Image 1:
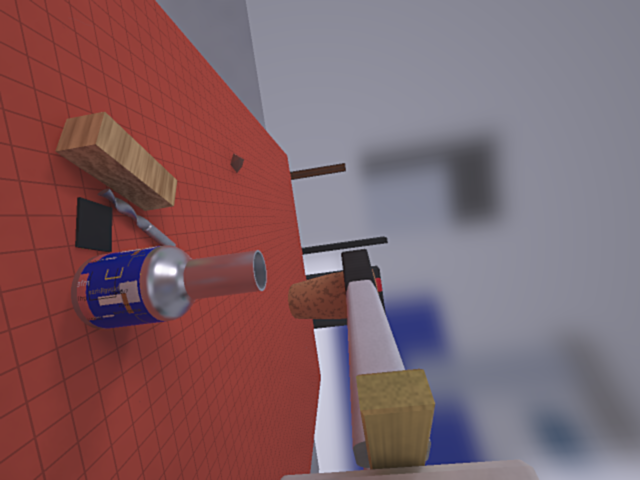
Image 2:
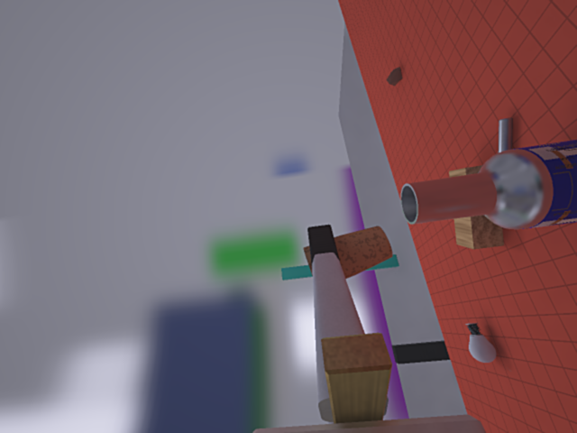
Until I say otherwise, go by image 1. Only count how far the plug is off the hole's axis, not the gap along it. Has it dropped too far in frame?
Yes
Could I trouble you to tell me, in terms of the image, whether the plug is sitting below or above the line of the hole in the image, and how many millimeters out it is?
Below, 20 mm
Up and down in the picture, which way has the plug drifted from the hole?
Down
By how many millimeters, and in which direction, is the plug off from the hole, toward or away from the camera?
23 mm toward the camera
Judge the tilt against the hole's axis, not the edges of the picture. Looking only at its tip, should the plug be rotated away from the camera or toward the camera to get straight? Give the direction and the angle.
Toward the camera, 13°
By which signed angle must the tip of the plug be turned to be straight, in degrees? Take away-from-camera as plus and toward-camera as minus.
-13°
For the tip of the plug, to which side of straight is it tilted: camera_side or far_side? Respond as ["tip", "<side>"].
["tip", "far_side"]
